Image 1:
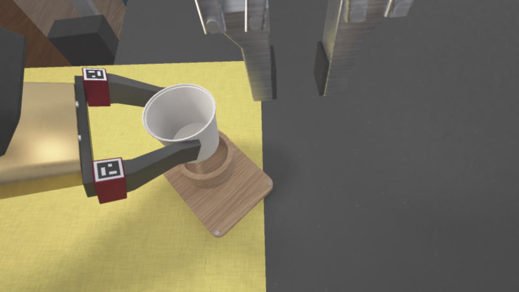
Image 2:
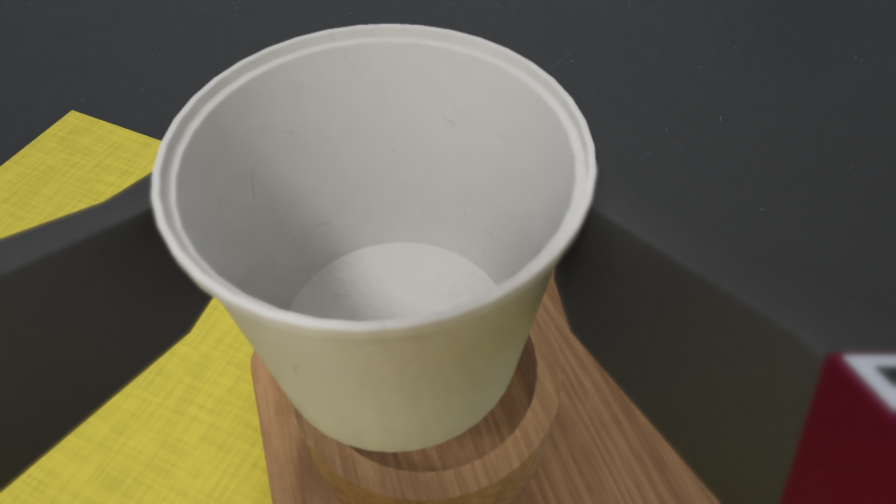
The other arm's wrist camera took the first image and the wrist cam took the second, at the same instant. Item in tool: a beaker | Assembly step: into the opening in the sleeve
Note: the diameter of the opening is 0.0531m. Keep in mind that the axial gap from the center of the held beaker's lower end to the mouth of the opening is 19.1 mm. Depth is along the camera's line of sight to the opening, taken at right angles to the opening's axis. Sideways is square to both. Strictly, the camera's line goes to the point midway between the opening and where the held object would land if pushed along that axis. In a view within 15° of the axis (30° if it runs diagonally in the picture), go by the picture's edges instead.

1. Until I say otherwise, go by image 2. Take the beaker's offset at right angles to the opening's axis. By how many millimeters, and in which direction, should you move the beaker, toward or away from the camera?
3.5 mm away from the camera

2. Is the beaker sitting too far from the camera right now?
No
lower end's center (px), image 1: [195, 141]
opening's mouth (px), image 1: [204, 152]
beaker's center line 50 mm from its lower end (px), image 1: [180, 112]
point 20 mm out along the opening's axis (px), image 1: [200, 143]
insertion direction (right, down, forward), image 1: [0.03, 0.50, 0.86]
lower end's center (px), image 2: [398, 334]
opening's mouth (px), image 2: [425, 361]
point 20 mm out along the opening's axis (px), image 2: [423, 315]
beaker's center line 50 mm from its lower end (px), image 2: [378, 160]
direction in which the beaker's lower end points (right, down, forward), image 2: [0.00, 0.63, 0.78]
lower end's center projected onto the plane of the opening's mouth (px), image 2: [403, 377]
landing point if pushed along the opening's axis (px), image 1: [199, 150]
